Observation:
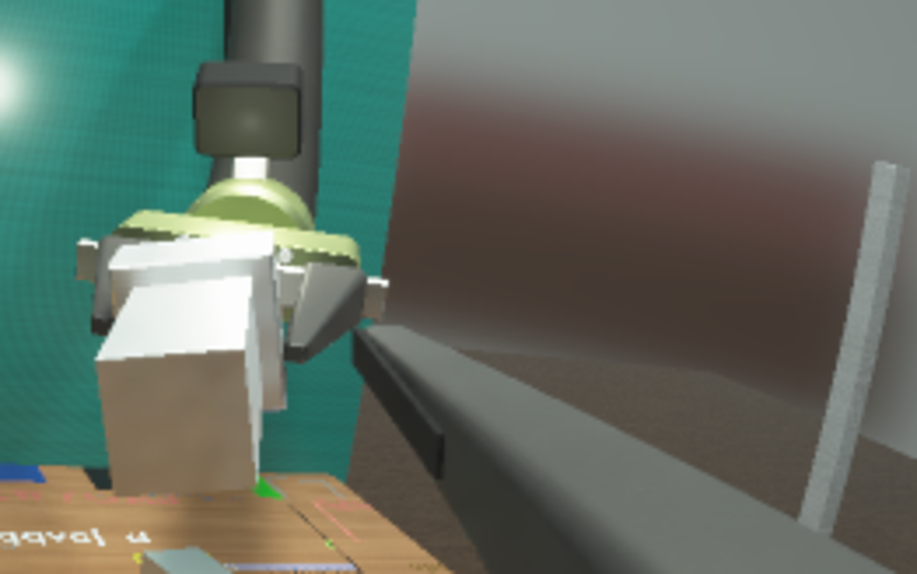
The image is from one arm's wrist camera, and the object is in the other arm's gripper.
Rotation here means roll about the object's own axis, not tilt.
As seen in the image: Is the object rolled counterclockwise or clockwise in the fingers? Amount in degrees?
12° counterclockwise
